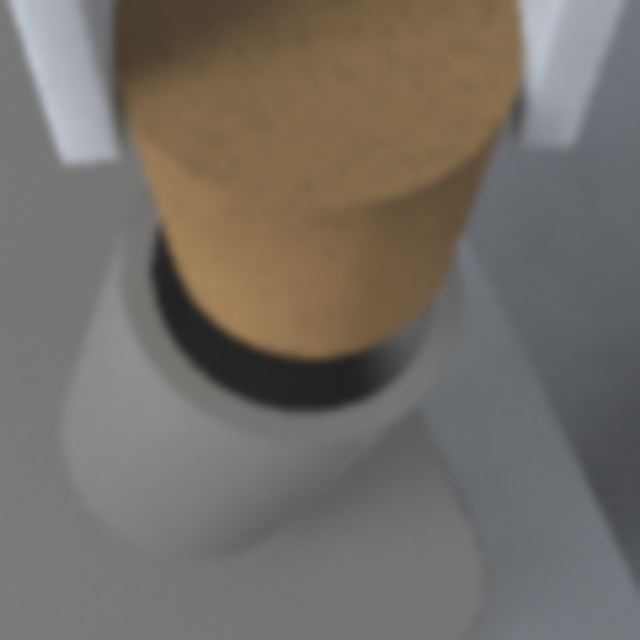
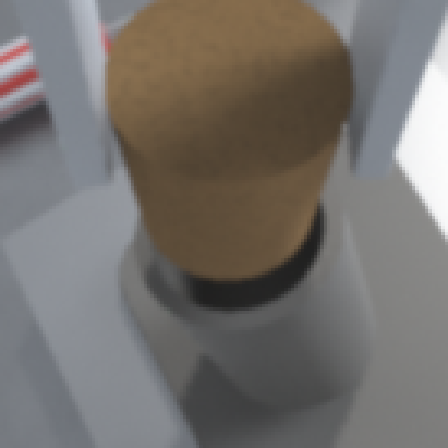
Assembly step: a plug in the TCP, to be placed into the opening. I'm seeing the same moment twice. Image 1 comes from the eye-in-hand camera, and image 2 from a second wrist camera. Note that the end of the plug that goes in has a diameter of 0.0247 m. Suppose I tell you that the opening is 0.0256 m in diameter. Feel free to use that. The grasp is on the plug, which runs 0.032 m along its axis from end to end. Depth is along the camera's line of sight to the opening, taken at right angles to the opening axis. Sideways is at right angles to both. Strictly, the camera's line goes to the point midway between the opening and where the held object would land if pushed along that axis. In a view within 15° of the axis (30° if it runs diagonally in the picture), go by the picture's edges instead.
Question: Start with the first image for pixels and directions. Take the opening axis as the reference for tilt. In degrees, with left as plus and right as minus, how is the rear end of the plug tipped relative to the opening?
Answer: +12°

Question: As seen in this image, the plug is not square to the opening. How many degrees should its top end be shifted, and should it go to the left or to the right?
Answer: 12 degrees, to the right

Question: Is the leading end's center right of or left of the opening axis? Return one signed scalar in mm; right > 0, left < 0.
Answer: -1.0

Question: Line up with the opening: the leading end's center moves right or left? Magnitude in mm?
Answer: 1.0 mm right

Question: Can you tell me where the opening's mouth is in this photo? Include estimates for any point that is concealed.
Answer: [295, 276]

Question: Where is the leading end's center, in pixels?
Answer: [313, 226]

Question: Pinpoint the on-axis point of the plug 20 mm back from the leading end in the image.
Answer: [316, 113]

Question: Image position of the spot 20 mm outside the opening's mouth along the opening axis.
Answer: [358, 183]

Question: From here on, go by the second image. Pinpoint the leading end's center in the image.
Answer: [227, 202]

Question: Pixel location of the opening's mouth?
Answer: [236, 229]

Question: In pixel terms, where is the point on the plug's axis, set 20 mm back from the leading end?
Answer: [228, 130]

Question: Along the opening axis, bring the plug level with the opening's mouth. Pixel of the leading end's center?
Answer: [243, 231]

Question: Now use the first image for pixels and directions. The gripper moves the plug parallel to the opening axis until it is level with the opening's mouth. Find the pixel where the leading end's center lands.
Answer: [284, 271]

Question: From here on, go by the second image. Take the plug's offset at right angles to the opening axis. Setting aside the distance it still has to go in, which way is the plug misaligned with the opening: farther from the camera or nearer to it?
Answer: Nearer

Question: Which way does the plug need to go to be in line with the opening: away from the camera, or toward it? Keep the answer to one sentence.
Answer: It needs to go away from the camera.
